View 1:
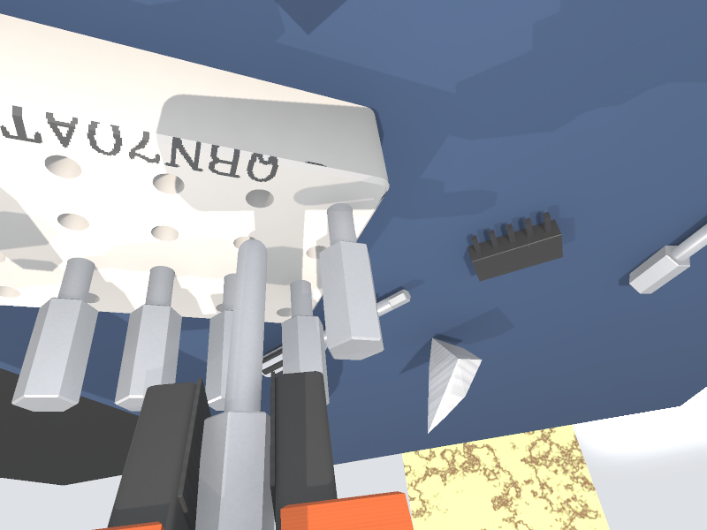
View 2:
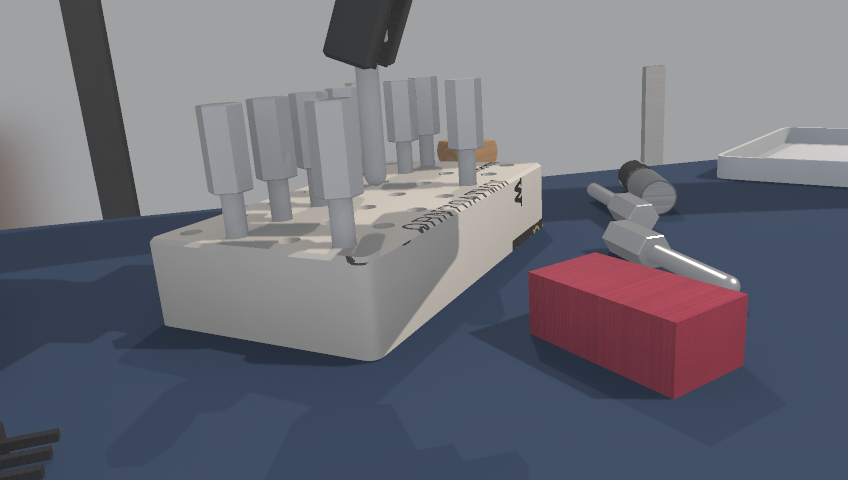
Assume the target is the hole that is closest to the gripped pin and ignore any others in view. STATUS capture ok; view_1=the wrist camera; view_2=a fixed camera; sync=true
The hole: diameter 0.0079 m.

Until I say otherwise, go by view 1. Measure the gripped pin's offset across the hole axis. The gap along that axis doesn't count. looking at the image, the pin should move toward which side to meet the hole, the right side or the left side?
the right side

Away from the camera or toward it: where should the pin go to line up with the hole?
Toward it

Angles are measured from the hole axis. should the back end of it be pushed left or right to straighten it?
right

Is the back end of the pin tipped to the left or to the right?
left
